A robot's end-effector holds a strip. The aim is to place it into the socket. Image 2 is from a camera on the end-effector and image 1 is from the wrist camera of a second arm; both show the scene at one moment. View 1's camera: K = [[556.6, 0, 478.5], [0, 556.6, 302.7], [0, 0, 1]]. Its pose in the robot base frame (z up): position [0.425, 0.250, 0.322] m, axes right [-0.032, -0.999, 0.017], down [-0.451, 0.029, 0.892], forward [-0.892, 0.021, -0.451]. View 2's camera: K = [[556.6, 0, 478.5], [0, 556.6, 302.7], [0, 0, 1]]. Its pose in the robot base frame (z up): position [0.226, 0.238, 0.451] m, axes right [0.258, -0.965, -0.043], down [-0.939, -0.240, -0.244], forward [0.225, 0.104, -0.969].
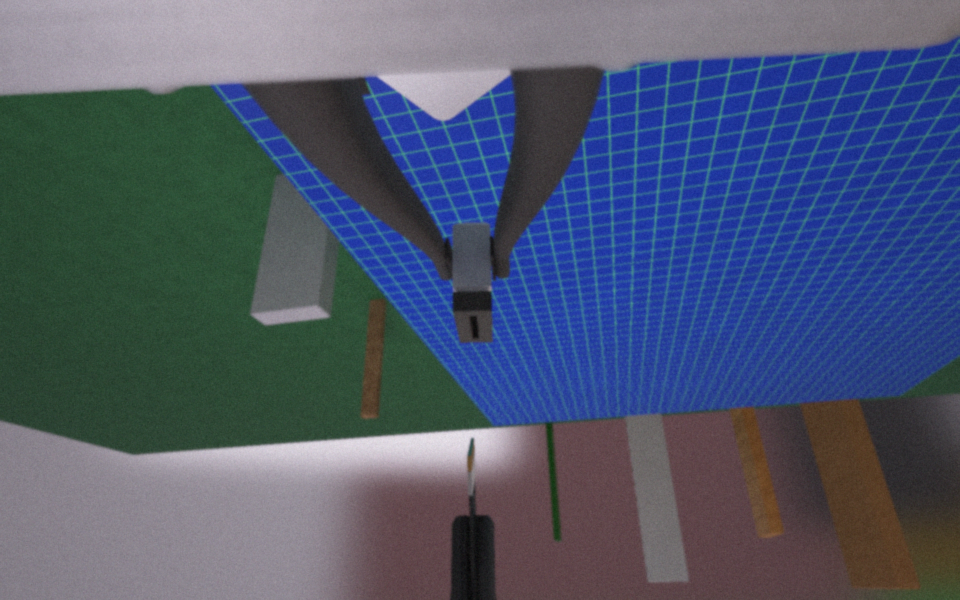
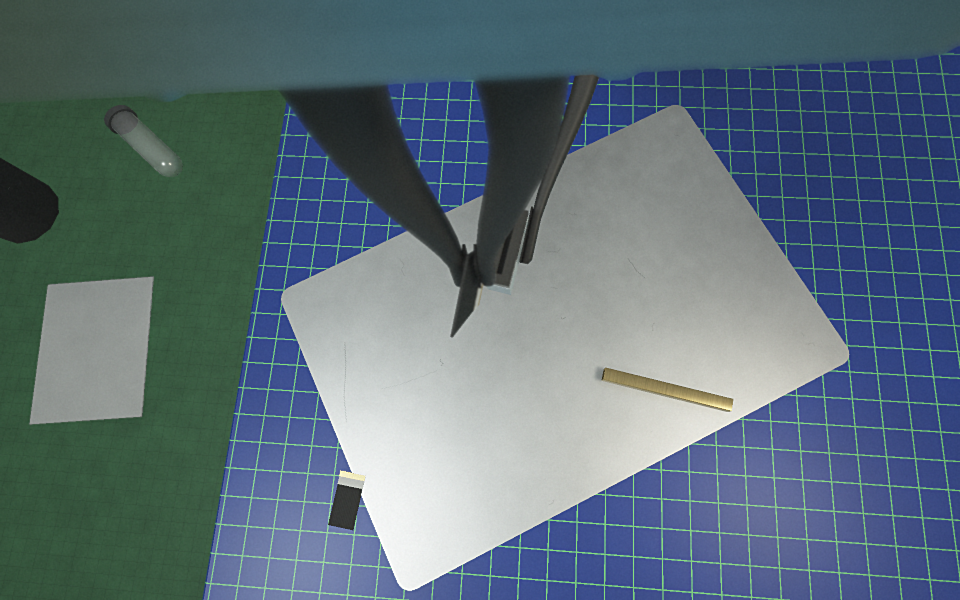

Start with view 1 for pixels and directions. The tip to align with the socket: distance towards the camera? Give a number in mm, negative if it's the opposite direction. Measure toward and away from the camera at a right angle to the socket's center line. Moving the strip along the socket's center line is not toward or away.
+16

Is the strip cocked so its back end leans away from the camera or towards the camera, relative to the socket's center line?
away

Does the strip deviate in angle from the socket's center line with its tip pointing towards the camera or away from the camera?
towards

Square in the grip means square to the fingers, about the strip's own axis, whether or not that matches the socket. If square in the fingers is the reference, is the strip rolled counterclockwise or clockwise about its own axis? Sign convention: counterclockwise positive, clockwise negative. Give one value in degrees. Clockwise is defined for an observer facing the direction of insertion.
-14

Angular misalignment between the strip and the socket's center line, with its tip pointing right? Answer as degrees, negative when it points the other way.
-1
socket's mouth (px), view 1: (474, 328)
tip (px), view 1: (470, 446)
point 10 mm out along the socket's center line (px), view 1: (475, 366)
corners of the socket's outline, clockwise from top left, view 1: (469, 316), (476, 316), (479, 338), (472, 339)
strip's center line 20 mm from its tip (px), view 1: (473, 520)
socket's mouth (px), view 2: (506, 245)
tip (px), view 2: (484, 272)
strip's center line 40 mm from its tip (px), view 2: (460, 296)
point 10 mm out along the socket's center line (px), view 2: (505, 239)
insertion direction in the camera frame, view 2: [0.08, 0.12, 0.99]
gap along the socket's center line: 28 mm
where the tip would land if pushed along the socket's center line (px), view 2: (490, 286)
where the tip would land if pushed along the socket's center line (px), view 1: (470, 344)
